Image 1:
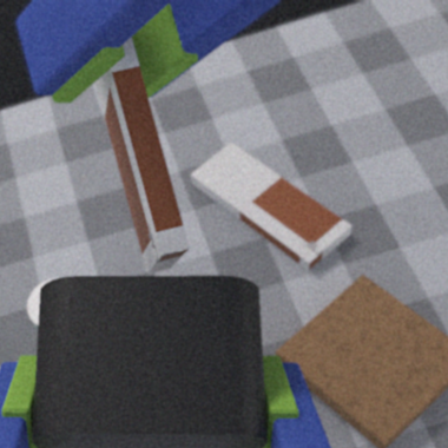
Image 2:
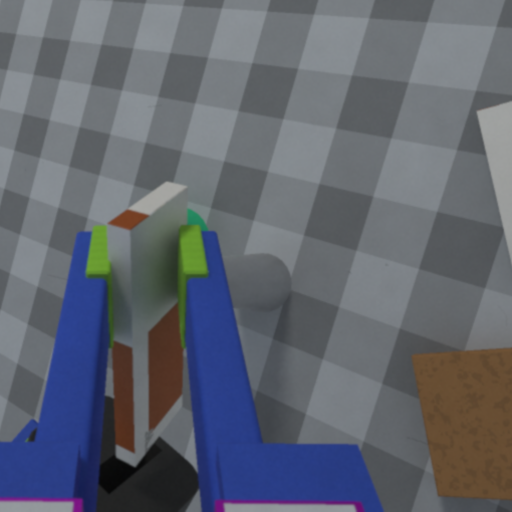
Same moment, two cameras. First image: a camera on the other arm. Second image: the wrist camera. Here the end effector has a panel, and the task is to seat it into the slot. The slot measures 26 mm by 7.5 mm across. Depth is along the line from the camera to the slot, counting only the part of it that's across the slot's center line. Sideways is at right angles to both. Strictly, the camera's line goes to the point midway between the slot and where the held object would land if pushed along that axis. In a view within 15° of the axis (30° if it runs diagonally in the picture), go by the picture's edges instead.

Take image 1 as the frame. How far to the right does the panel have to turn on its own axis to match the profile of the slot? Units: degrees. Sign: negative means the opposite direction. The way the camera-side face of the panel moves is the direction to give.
-5
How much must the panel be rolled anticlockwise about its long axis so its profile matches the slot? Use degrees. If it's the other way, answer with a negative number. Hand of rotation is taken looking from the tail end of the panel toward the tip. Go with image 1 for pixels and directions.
-5
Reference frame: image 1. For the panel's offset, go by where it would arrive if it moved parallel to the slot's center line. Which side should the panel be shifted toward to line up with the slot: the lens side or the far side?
the lens side
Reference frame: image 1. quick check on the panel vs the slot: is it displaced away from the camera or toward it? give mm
away from the camera, 1 mm
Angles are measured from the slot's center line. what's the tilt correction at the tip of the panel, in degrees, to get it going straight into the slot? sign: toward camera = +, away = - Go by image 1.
+17°
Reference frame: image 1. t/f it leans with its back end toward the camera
true
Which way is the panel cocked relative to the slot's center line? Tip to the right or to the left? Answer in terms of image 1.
right
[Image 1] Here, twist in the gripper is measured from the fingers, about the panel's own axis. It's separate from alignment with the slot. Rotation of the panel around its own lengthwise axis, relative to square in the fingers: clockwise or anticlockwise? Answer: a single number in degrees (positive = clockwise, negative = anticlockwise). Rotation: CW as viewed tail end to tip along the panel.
32
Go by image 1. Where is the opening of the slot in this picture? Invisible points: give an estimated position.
(160, 315)
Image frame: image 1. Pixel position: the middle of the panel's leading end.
(167, 262)
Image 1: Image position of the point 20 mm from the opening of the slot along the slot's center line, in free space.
(159, 227)
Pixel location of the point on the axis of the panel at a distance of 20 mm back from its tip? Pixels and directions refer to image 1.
(142, 172)
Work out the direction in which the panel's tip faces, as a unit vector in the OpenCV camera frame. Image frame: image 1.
[0.26, 0.96, -0.04]
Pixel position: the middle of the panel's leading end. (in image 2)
(150, 431)
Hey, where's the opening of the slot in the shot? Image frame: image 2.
(127, 461)
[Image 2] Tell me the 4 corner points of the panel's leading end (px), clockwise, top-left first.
(164, 399), (181, 406), (135, 467), (116, 457)
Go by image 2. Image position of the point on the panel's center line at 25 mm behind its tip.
(150, 356)
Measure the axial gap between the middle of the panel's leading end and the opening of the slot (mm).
12
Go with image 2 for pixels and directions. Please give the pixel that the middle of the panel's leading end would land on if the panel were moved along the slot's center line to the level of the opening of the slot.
(133, 463)
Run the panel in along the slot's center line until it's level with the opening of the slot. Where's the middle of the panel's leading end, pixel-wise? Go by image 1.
(167, 317)
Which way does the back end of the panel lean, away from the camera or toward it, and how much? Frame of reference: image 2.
Toward the camera, 12 degrees.
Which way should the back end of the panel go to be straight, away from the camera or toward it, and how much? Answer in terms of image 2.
Away from the camera, 12 degrees.
